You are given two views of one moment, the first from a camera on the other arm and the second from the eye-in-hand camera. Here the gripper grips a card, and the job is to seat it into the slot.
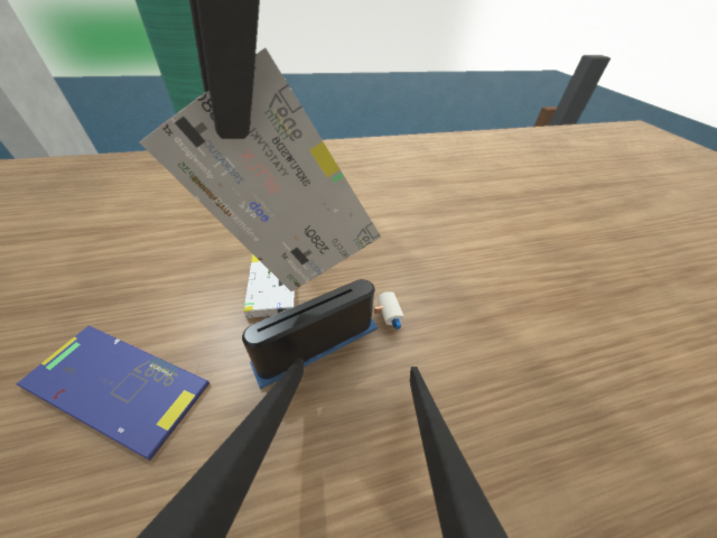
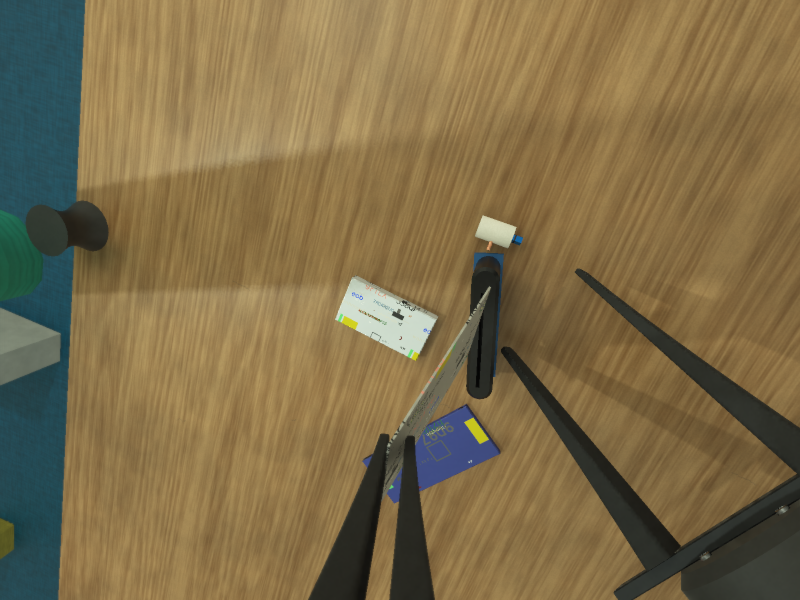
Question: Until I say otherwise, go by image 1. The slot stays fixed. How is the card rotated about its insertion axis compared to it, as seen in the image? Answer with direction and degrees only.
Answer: clockwise 16 degrees
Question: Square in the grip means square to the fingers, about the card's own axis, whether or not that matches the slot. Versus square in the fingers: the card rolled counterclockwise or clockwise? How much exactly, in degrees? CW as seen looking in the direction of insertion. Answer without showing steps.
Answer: clockwise, 5 deg
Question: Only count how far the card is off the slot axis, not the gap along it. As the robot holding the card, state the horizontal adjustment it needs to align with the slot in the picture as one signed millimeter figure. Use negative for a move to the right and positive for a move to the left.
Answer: +15.7 mm
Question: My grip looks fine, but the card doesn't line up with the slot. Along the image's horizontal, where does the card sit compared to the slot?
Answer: To the right of it.
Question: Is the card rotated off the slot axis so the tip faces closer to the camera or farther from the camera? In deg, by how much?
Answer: closer, 8 deg
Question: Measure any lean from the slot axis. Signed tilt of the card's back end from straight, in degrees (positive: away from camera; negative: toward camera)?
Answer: +8°
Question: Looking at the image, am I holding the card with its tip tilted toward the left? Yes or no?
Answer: No
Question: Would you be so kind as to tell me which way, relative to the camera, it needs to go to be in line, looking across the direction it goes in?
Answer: Toward the camera
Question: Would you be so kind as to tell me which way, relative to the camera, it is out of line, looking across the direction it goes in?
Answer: Away from the camera
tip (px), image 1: (335, 264)
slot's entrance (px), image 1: (307, 308)
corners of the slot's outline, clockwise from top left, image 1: (257, 329), (350, 288), (352, 291), (258, 332)
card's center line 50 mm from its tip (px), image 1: (270, 183)
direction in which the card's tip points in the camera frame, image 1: [0.48, 0.65, 0.59]
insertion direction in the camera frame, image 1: [-0.04, 0.70, 0.71]
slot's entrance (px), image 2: (480, 341)
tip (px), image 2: (477, 325)
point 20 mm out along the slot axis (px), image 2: (477, 355)
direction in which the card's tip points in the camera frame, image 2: [0.50, -0.60, 0.62]
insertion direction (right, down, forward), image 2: [0.23, -0.26, 0.94]
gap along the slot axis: 0.0240 m
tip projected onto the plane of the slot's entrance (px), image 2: (479, 311)
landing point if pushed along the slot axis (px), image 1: (335, 295)
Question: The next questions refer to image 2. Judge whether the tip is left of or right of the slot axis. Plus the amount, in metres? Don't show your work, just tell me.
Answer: left, 0.0029 m
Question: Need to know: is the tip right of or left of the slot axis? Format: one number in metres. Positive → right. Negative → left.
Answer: -0.0029
